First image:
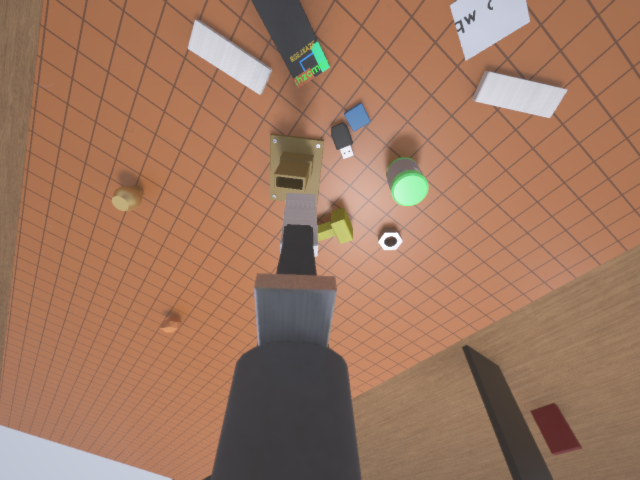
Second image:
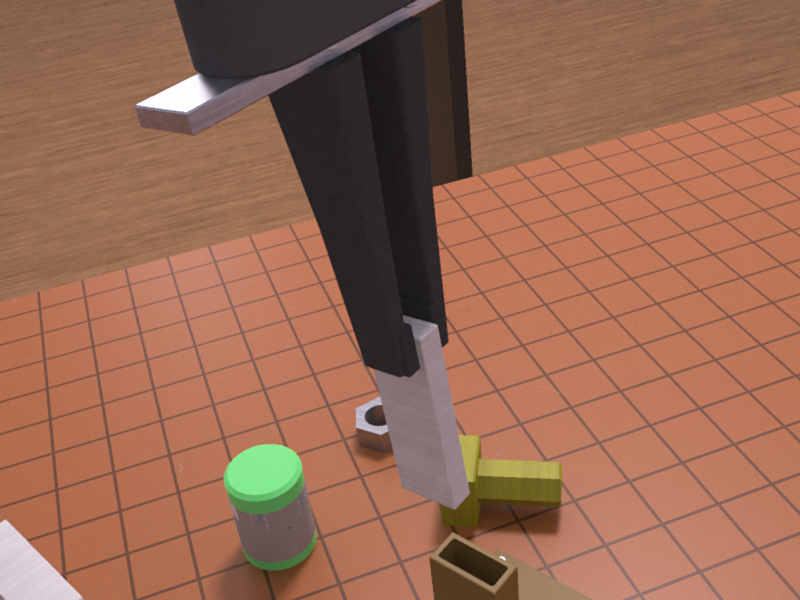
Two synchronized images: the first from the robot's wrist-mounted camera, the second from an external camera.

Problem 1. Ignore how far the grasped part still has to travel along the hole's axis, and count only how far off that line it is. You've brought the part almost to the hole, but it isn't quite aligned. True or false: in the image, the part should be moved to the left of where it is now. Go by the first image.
True
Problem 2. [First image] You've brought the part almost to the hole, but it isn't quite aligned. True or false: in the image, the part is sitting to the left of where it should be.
False
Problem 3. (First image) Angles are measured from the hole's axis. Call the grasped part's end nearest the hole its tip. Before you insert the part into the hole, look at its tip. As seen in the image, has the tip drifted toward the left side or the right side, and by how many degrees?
The left side, 6 degrees
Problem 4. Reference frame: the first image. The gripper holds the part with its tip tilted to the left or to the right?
The tip is tilted to the left.
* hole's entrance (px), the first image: (289, 183)
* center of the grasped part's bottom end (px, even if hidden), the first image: (301, 198)
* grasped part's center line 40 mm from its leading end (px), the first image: (300, 222)
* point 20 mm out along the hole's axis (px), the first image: (285, 192)
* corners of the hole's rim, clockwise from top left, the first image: (276, 176), (303, 179), (302, 190), (276, 186)
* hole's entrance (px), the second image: (472, 561)
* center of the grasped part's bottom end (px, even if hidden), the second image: (435, 491)
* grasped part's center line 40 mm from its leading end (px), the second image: (417, 405)
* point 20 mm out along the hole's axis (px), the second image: (469, 525)
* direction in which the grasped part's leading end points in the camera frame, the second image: [0.18, 0.84, 0.52]
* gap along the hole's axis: 29 mm
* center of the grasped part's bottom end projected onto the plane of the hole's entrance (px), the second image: (441, 544)
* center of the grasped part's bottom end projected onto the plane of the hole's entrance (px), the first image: (304, 185)
